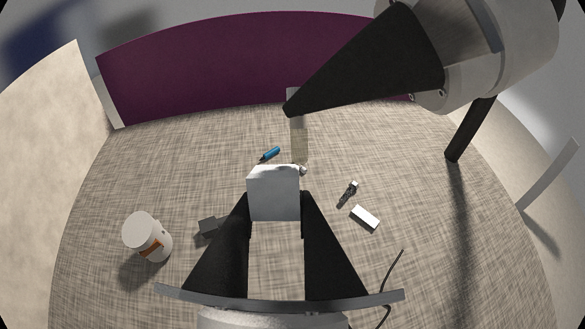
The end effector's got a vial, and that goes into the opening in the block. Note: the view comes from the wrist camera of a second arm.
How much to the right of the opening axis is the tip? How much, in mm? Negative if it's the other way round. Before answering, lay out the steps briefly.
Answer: Tip at (300, 165), opening at (282, 167)
Gap along the axis ≈ 3.1 mm
Pushed straight in, it lands at (300, 171)
Its miss has a component of 17.2 px to the right
Scale that way ≈ 1.95 px/mm
Offset = 17.2 / 1.95 = 8.8 mm
=> +8.8
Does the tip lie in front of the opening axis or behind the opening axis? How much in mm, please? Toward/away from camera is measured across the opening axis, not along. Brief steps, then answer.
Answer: Tip at (300, 165), opening at (282, 167)
Gap along the axis ≈ 3.1 mm
Pushed straight in, it lands at (300, 171)
Its miss has a component of 4.3 px toward the viewer
Scale that way ≈ 0.55 px/mm
Offset = 4.3 / 0.55 = 7.8 mm
=> 7.8 mm in front
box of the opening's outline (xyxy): [274, 165, 291, 170]
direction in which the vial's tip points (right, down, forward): [0.04, 0.97, 0.26]
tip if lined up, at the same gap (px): (282, 162)
